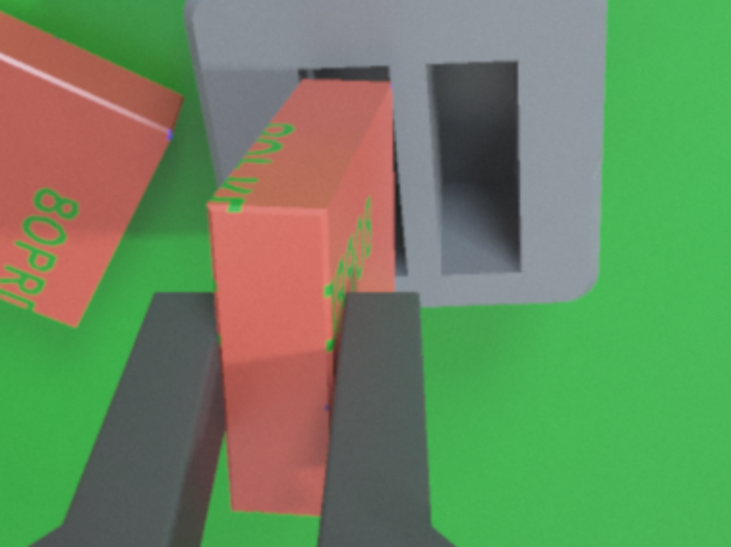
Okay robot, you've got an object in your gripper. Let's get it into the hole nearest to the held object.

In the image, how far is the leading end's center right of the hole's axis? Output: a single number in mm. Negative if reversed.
0

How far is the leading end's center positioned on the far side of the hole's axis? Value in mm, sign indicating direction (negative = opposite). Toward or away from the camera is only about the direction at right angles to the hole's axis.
-1

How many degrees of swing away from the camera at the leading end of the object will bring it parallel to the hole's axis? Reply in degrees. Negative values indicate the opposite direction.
-13.7

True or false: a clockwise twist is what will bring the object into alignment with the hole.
False
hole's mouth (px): [356, 179]
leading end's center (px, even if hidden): [351, 206]
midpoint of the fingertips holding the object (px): [290, 331]
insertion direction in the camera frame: [0.00, -0.62, 0.78]
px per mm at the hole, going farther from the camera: 5.3
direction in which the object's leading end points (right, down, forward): [0.08, -0.40, 0.91]
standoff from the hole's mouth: 9 mm
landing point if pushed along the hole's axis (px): [355, 172]
